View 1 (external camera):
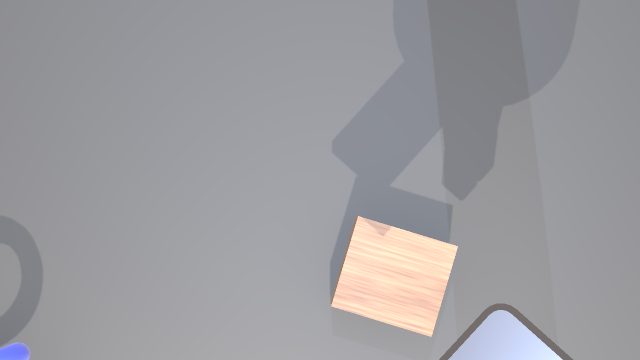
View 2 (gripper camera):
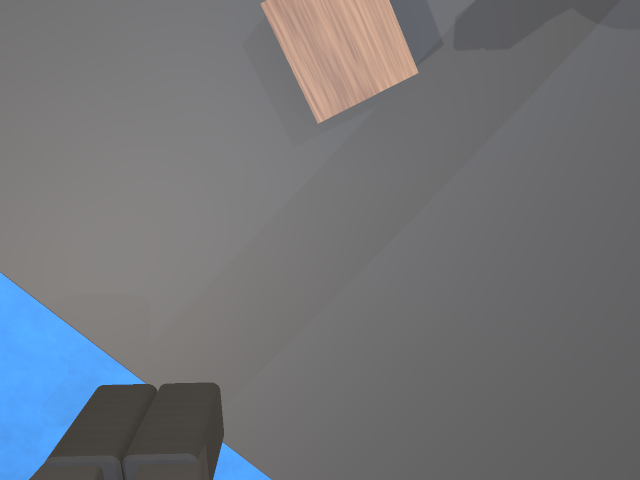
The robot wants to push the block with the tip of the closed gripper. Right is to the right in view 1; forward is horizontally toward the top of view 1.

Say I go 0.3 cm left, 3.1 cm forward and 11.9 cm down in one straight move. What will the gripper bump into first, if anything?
Nothing
